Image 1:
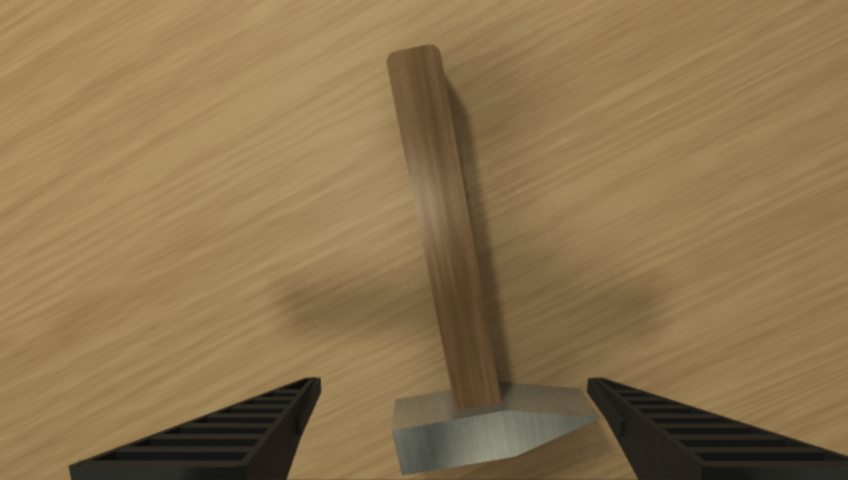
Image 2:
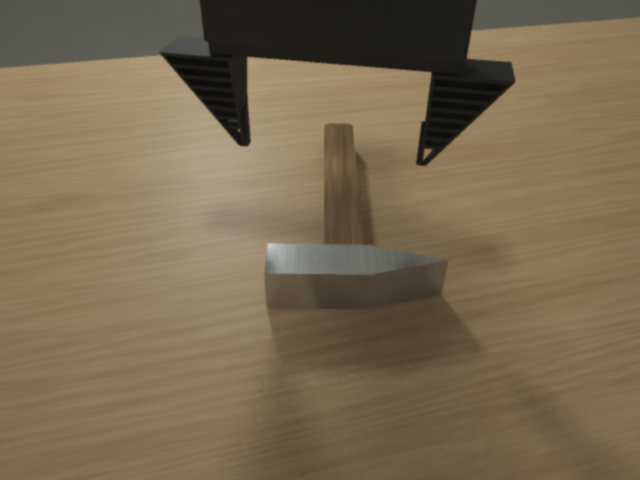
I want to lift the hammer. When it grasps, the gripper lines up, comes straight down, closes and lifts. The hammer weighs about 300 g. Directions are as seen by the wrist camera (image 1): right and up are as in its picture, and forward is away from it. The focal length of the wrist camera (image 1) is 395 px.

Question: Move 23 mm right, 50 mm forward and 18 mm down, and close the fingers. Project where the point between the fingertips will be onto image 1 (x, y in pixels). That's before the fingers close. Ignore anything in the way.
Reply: (497, 385)

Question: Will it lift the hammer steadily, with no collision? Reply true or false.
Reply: true
